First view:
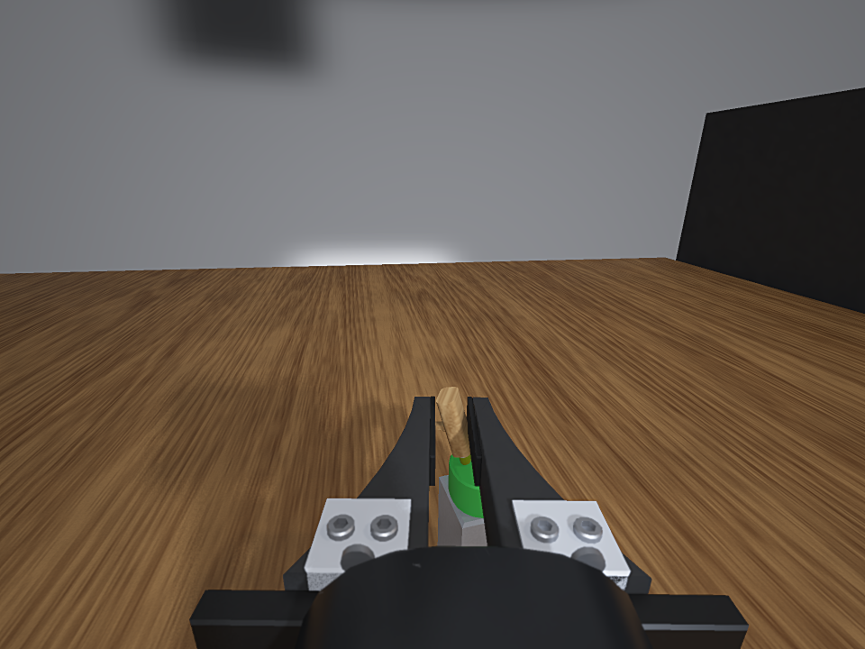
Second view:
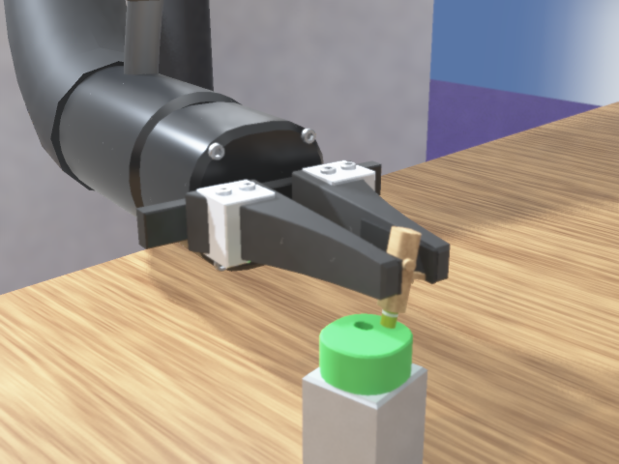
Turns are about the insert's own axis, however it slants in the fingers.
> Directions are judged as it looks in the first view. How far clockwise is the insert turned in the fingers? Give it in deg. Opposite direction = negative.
16
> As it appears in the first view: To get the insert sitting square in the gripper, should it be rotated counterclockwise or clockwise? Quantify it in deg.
16 deg counterclockwise
